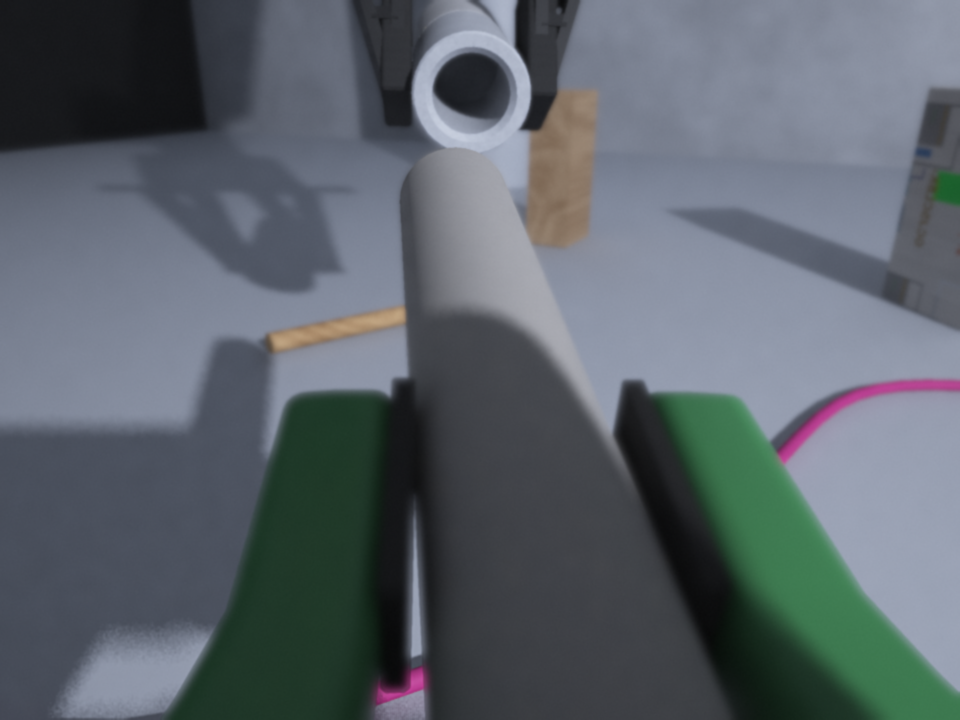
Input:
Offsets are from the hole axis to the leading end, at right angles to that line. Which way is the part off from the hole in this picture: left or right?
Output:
left

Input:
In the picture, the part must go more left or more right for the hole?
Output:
More right

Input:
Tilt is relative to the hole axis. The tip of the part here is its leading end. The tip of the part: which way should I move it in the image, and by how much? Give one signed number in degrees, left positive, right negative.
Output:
-2°

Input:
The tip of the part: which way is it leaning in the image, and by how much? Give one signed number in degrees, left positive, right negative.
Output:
2°

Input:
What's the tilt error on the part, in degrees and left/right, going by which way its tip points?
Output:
2° left

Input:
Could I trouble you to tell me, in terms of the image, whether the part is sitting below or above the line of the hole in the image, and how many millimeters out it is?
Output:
Below, 1.5 mm

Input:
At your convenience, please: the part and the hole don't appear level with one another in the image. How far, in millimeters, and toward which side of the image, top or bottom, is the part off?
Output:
Toward the bottom, 1.5 mm

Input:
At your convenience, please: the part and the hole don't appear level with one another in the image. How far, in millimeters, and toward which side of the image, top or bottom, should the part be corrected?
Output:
Toward the top, 1.5 mm
